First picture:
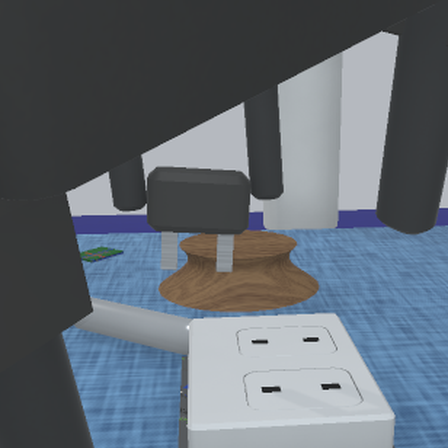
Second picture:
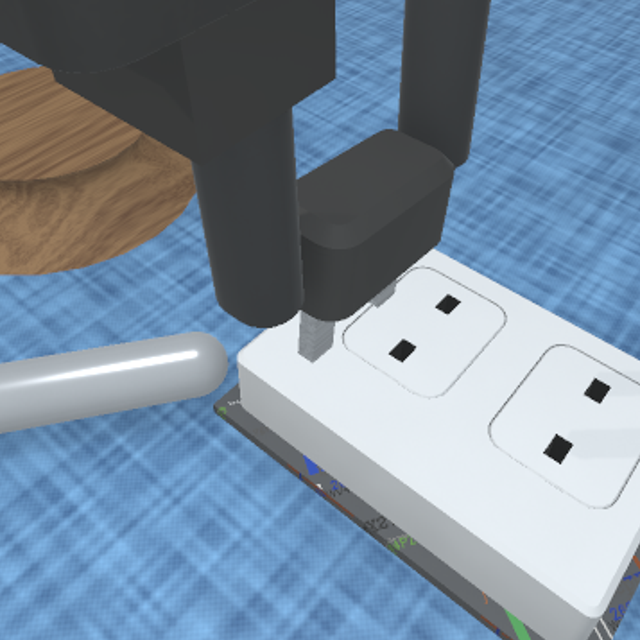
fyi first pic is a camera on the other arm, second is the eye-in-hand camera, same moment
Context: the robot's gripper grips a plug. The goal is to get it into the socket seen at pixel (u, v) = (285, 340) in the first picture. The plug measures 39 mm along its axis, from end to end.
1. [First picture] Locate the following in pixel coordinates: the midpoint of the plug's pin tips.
[196, 270]

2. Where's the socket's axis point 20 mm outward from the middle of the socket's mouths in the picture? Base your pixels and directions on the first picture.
[285, 296]

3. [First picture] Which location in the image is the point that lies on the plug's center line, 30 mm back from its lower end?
[199, 195]

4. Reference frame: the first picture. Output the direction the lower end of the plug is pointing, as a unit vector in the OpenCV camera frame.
[-0.07, 0.93, 0.36]

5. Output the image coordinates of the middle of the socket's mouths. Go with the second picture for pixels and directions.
[426, 326]

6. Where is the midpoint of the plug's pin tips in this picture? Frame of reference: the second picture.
[348, 323]

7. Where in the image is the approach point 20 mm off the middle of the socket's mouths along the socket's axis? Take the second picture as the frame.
[434, 274]

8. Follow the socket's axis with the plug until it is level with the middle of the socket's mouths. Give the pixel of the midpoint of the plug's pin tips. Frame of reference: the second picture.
[343, 413]

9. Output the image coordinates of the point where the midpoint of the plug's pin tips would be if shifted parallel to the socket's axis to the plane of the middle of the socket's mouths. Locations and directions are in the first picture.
[200, 344]

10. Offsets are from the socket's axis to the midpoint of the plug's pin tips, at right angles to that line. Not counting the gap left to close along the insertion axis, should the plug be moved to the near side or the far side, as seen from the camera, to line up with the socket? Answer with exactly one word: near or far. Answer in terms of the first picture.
far

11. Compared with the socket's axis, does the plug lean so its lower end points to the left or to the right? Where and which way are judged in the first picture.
left

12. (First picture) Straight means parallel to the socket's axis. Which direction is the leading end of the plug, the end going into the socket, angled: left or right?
left

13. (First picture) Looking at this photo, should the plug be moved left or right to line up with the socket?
It should be moved right.

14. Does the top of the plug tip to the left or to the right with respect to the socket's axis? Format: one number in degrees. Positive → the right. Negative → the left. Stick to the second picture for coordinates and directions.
2
